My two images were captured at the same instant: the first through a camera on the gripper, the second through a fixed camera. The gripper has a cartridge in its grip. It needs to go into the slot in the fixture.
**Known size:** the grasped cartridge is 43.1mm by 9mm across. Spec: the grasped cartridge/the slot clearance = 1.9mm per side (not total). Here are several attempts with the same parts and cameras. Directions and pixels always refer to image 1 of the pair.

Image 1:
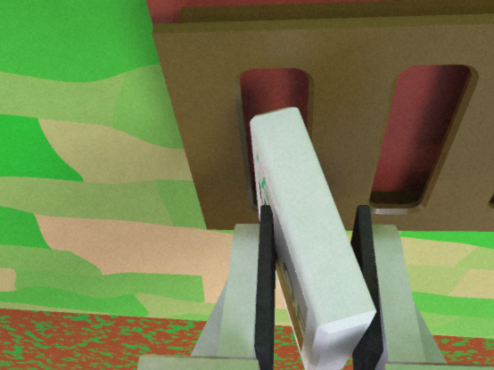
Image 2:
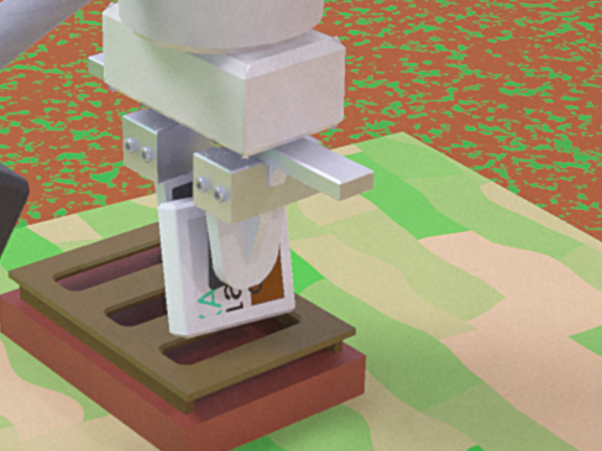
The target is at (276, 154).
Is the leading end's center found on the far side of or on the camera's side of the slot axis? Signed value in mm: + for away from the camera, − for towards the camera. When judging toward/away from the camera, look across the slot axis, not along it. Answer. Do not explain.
0.5
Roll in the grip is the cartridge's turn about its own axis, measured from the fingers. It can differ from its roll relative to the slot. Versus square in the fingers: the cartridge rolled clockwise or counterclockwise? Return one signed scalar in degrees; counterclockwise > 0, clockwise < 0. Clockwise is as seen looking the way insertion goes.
-1
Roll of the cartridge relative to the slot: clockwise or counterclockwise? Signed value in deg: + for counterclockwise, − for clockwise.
0
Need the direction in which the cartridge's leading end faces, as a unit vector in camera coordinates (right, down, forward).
[-0.25, -0.86, 0.44]
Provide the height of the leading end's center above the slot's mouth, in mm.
3.7 mm

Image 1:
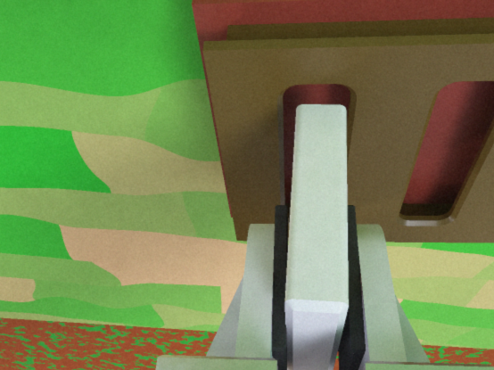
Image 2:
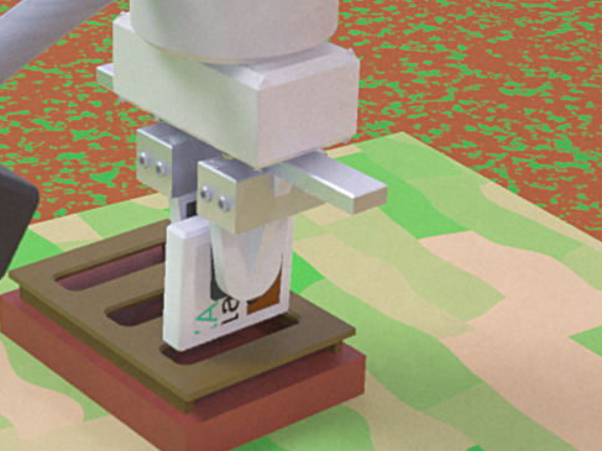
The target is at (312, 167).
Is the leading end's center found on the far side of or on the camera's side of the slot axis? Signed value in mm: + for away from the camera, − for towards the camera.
-1.5
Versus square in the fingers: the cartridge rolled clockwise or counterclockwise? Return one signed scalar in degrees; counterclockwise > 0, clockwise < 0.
0
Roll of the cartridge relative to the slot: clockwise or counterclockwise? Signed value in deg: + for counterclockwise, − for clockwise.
0
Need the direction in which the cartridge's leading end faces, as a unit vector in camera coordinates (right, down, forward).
[0.10, -0.84, 0.53]
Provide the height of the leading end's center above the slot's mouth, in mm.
2.5 mm

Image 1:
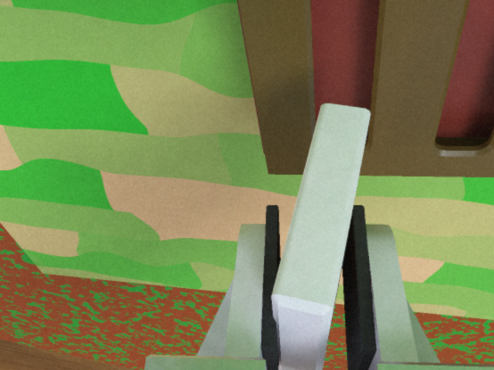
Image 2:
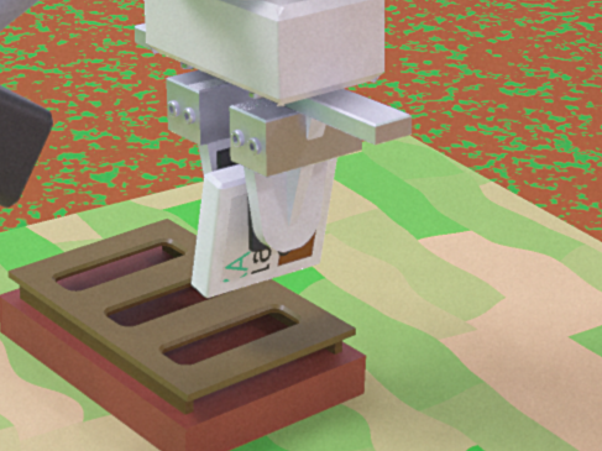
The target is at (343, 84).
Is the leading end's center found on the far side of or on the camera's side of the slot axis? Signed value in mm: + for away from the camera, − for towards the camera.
8.9
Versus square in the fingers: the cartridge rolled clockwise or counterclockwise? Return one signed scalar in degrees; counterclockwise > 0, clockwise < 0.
0
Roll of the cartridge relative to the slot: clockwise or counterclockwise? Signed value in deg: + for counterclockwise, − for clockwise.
-4
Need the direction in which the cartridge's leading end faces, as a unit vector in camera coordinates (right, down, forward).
[0.26, -0.83, 0.50]
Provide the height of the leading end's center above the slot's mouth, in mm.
17.4 mm

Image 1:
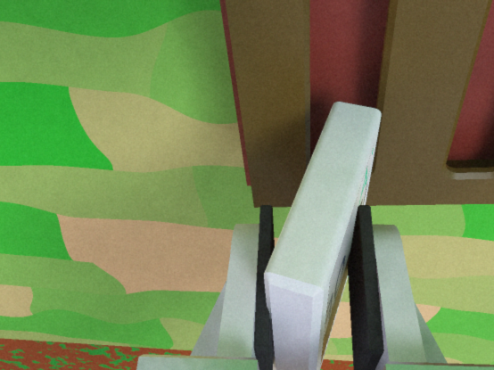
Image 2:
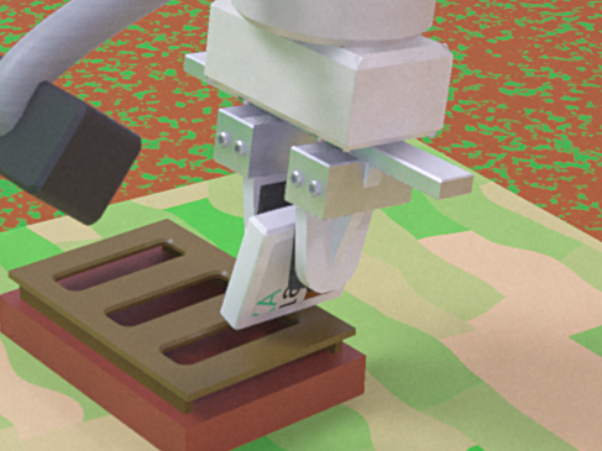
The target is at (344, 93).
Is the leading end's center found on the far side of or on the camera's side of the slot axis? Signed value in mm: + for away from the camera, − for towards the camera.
21.4
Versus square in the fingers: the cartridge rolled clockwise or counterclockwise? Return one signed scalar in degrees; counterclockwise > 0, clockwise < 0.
0
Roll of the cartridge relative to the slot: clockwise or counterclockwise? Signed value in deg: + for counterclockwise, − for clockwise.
-2
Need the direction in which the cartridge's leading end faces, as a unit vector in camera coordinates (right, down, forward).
[0.36, -0.76, 0.54]
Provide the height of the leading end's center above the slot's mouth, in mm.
1.8 mm

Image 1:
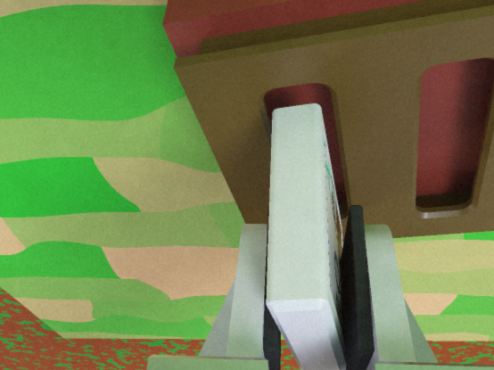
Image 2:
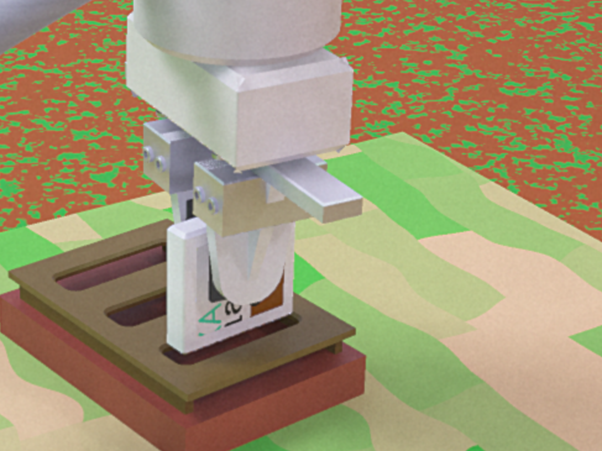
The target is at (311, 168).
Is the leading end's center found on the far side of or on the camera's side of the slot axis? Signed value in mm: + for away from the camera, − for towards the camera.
-0.5
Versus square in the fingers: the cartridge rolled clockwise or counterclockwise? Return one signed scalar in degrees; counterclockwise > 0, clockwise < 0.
10
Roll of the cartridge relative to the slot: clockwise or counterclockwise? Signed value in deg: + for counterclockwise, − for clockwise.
0
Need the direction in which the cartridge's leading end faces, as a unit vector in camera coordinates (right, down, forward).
[0.05, -0.84, 0.54]
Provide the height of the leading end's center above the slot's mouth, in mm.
1.4 mm

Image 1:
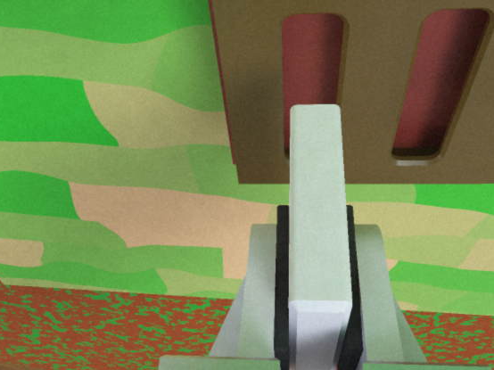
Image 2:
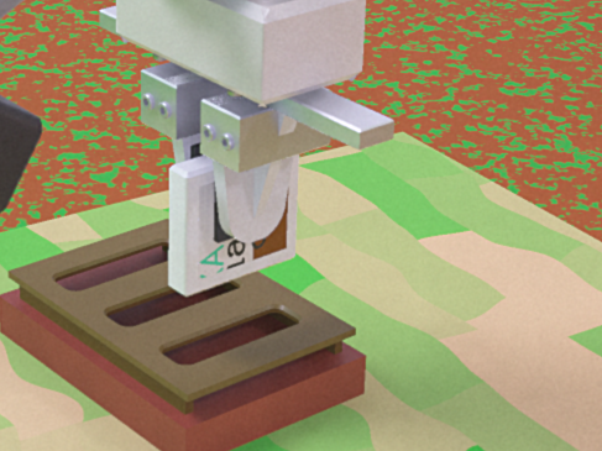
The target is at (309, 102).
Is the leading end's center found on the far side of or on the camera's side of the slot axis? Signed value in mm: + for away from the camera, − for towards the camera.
0.0
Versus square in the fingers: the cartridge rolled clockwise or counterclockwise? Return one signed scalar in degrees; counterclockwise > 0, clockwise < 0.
0
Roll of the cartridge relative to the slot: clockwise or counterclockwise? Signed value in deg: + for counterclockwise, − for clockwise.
0
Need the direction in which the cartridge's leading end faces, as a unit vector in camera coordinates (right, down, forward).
[0.05, -0.84, 0.54]
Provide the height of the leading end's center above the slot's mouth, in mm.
20.9 mm
